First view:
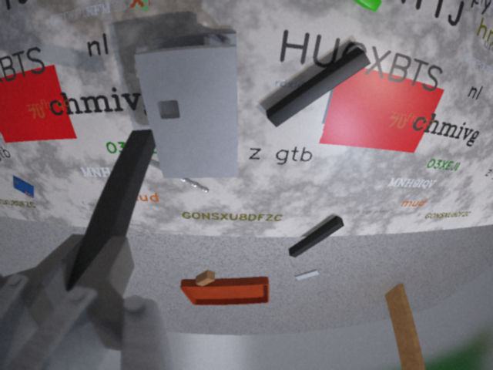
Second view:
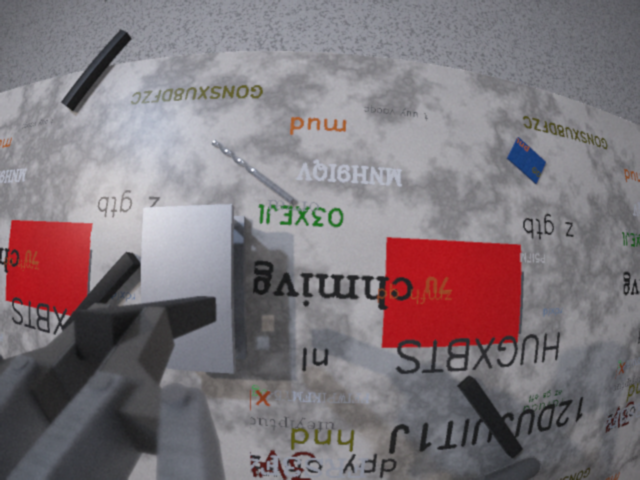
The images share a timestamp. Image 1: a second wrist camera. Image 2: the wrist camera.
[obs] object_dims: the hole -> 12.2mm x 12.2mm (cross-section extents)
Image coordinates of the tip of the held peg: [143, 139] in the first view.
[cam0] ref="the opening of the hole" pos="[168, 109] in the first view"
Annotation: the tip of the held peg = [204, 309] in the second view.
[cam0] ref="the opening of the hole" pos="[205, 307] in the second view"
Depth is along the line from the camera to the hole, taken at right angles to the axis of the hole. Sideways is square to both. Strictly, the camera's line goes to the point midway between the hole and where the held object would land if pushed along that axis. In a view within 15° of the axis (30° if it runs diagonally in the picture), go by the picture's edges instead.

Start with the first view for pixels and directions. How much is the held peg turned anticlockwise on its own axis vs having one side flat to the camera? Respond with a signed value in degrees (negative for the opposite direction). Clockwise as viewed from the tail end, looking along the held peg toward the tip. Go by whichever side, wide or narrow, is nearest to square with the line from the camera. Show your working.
Across its tip, its midline runs from [133, 139] to [154, 138]
Square to the camera, that would run from [133, 134] to [153, 143]
So it's rolled about 34° anticlockwise
Answer: 34
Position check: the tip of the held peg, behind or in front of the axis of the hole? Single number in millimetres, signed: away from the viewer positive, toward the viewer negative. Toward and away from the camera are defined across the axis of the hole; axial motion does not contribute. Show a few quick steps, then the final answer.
The first view: tip at [143, 139], hole at [168, 109]
The second view: tip at [204, 309], hole at [205, 307]
Let g be the gap along the axis, d the offset away from the first view's camera, and s the offset to the right in the first view
s ≈ -6.1 mm
In the first view it looks 18.5 mm out along the axis: 0.53 g + 0.85 d + 0.03 s = 18.5
In the second view it looks 0.8 mm out along the axis: 0.32 g - 0.69 d + 0.65 s = 0.8
Solving: g = 26.6 mm, d = 5.4 mm
Answer: 5.4
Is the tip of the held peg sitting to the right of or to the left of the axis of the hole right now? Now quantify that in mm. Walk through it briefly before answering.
Tip at [143, 139], hole at [168, 109]
Gap along the axis ≈ 26.5 mm
Pushed straight in, it lands at [156, 112]
Its miss has a component of 10.1 px to the left
Scale that way ≈ 1.67 px/mm
Offset = 10.1 / 1.67 = 6.0 mm
Answer: 6.0 mm left
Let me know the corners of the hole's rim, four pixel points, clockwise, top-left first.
[157, 101], [177, 99], [180, 118], [160, 119]
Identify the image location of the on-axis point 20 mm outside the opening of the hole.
[160, 128]
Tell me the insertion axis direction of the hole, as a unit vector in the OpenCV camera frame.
[-0.03, -0.71, 0.70]
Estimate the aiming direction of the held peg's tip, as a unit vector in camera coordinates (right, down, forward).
[-0.03, -0.71, 0.70]
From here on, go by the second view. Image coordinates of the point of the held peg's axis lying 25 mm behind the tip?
[183, 314]
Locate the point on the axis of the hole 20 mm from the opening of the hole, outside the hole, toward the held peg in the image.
[192, 310]
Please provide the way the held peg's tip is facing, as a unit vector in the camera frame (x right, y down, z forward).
[-0.02, 0.12, 0.99]
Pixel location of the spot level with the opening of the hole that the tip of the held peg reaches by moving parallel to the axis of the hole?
[219, 305]
